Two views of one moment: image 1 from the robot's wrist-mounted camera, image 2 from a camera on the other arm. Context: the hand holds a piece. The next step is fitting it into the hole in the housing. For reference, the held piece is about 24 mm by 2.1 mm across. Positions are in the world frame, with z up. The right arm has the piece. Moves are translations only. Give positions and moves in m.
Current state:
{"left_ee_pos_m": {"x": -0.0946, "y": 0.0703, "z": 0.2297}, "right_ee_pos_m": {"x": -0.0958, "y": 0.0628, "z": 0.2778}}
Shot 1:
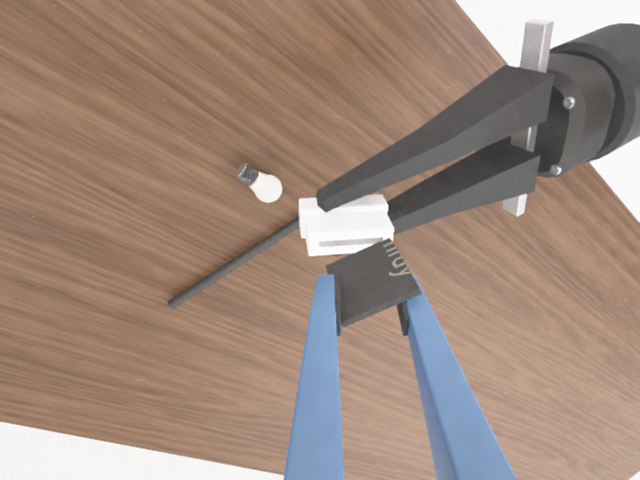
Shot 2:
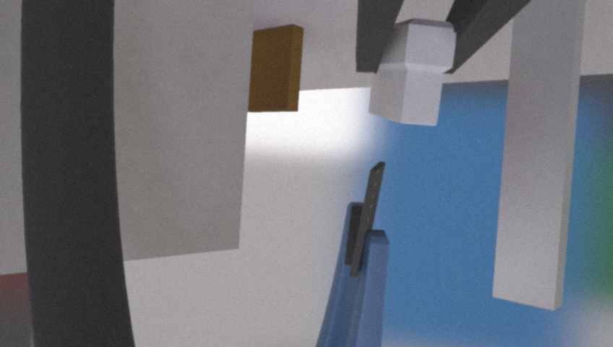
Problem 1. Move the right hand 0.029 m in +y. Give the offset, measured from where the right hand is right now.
{"x": 0.0000, "y": 0.0290, "z": 0.0000}
